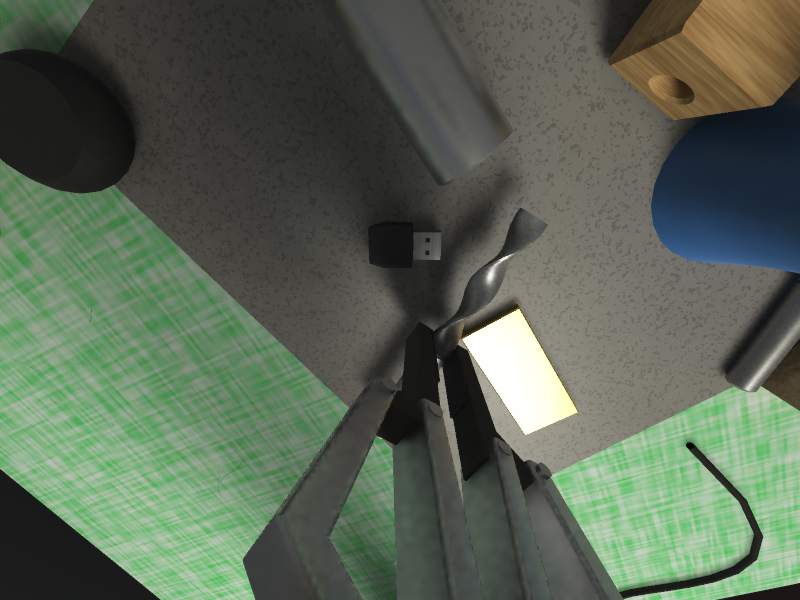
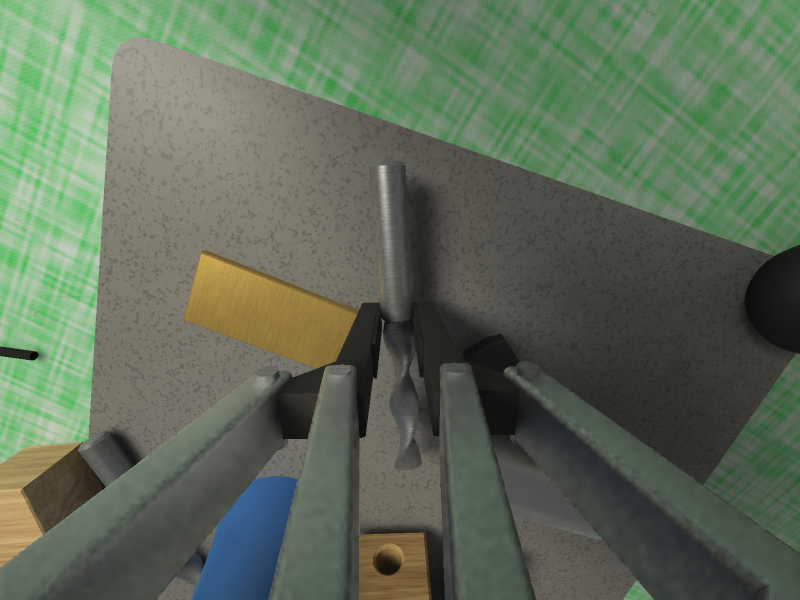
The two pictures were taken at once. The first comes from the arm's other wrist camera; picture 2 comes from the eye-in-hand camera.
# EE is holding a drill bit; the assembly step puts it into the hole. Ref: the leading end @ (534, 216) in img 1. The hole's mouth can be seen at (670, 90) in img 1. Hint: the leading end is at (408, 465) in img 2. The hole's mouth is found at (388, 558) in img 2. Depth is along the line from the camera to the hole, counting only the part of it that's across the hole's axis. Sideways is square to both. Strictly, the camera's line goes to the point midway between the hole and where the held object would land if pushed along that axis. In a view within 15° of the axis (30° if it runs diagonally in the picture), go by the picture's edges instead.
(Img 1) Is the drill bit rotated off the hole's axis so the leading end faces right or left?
Left

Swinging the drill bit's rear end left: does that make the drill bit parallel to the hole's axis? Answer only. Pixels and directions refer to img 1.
Yes

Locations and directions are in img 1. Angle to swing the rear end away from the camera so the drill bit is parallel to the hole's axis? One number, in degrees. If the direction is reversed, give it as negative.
-1

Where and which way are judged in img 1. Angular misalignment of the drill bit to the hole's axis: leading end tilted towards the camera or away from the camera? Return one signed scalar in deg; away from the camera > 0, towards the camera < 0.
-1
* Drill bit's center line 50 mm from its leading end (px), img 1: (458, 320)
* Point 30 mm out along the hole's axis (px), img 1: (601, 174)
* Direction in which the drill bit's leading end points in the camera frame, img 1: [0.50, -0.79, -0.35]
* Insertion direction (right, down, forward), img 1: [0.53, -0.78, -0.34]
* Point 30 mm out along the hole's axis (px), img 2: (386, 509)
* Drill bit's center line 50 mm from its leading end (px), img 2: (400, 358)
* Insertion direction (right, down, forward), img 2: [0.03, 0.96, 0.29]
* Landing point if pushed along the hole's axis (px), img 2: (410, 558)
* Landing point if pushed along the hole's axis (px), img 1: (647, 70)

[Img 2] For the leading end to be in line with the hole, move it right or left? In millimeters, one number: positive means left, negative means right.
+10.3

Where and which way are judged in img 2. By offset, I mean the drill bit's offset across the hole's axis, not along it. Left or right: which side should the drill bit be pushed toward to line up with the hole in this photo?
left
